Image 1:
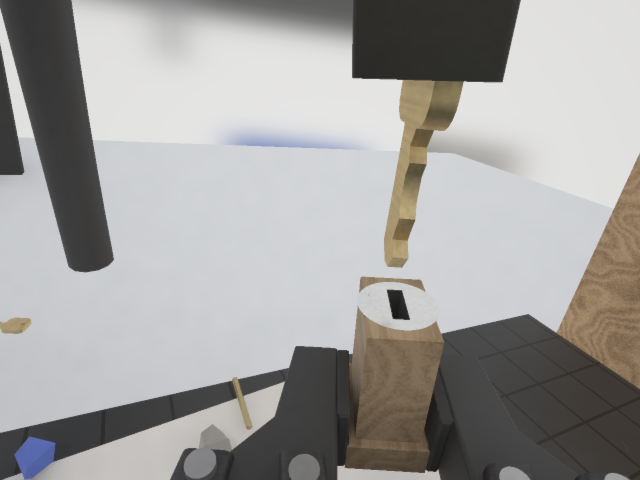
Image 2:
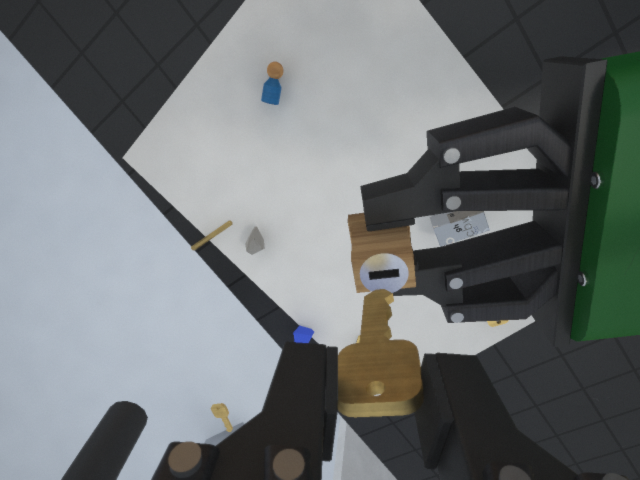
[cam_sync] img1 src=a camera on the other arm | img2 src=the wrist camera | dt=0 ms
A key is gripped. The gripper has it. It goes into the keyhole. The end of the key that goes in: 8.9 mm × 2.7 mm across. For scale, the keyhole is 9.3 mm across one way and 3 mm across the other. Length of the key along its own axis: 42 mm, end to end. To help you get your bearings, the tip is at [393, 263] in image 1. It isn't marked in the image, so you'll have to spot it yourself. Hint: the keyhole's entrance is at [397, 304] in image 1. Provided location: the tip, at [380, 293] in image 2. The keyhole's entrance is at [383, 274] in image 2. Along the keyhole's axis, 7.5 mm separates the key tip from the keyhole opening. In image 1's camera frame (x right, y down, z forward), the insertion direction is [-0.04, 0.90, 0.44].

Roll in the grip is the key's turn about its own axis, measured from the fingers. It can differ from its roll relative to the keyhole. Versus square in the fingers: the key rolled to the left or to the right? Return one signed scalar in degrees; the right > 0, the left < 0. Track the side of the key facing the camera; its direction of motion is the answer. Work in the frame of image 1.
+17
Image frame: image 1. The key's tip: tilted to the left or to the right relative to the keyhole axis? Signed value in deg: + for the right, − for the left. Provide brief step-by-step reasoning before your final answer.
Tip at [393, 263]
20 mm back along its center line: [415, 151]
If it were straight, that would be at [408, 152]
The difference has a component of 5.8 px to the right
At about 6.51 px/mm, that's 5.8 / 6.51 = 0.9 mm
Its back end leans asin(0.9 / 20) = 3° that way, so its tip points to the left
So: -3
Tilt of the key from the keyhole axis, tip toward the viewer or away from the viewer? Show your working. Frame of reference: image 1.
Tip at [393, 263]
20 mm back along its center line: [415, 151]
If it were straight, that would be at [408, 152]
The difference has a component of 1.9 px away from the viewer
At about 1.44 px/mm, that's 1.9 / 1.44 = 1.3 mm
Its back end leans asin(1.3 / 20) = 4° that way, so its tip points toward the viewer
So: Toward
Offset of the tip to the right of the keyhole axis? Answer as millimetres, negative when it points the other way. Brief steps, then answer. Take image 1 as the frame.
Tip at [393, 263], keyhole at [397, 304]
Gap along the axis ≈ 7.5 mm
Pushed straight in, it lands at [388, 298]
Its miss has a component of 10.3 px to the left
Scale that way ≈ 5.53 px/mm
Offset = 10.3 / 5.53 = 1.9 mm
So: -1.9
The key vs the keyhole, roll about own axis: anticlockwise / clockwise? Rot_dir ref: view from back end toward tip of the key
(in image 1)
Anticlockwise
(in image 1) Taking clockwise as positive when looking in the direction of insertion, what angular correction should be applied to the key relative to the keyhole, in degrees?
3°
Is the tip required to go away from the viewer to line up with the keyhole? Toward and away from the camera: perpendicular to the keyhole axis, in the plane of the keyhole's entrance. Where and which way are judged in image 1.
No
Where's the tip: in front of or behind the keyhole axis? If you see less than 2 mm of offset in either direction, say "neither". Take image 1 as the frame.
neither
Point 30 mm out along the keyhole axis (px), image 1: [423, 138]
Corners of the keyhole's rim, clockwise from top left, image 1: [386, 289], [402, 290], [410, 320], [392, 319]
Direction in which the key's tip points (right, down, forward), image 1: [-0.10, 0.91, 0.39]
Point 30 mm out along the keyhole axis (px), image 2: [390, 341]
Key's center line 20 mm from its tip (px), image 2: [379, 336]
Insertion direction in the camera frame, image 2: [0.09, -0.46, 0.88]
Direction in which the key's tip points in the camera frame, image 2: [0.16, -0.42, 0.89]
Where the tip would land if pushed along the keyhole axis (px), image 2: [379, 279]
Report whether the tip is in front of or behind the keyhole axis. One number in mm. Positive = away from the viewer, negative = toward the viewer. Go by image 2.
+1.6
